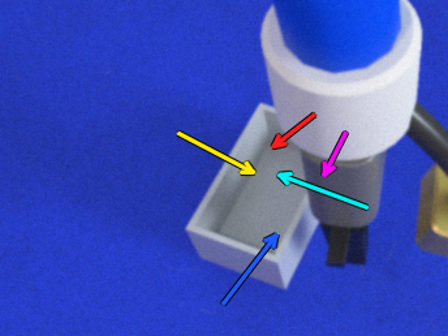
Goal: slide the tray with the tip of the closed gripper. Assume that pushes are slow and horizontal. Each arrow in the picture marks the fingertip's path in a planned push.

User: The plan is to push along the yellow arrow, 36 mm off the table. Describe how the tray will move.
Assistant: It slides along with almost no turn.

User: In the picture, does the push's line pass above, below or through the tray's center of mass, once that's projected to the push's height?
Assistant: Through it

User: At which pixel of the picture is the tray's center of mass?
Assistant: (273, 197)

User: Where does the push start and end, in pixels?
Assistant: From (178, 133) to (253, 172)
